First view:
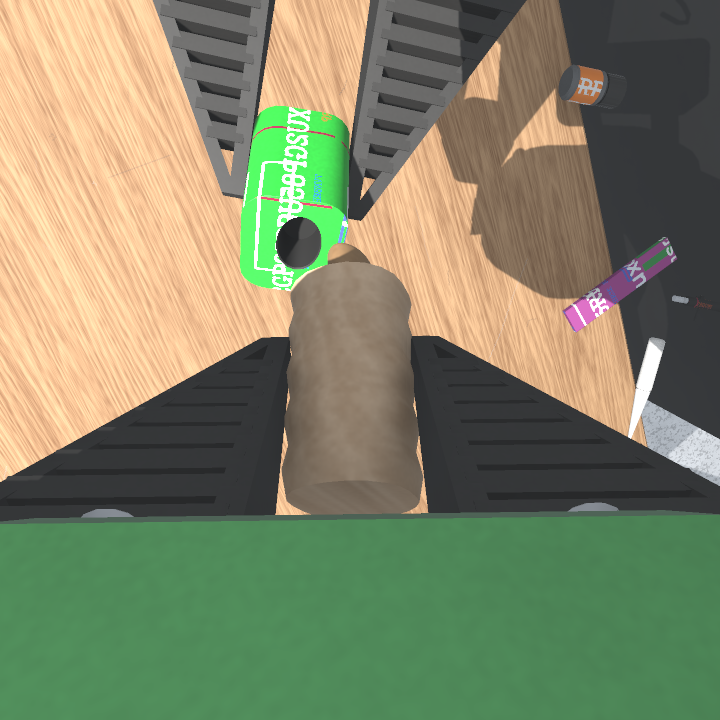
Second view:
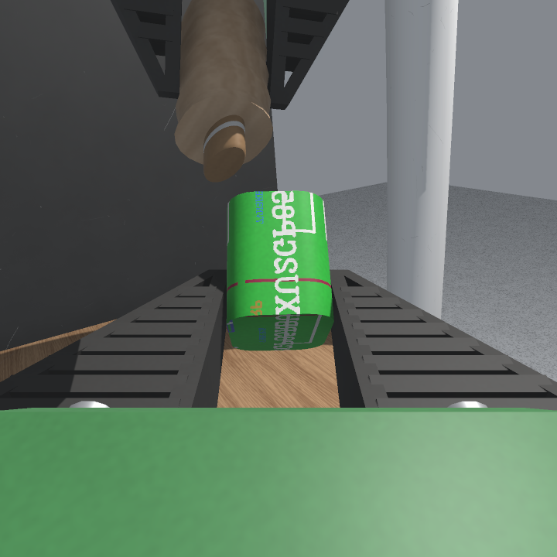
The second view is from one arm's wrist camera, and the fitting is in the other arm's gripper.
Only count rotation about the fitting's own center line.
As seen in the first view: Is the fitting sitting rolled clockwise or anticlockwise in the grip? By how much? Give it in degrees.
22° anticlockwise
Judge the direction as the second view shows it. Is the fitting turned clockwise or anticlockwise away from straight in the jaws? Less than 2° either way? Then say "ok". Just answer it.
Clockwise
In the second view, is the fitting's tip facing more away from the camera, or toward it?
Toward
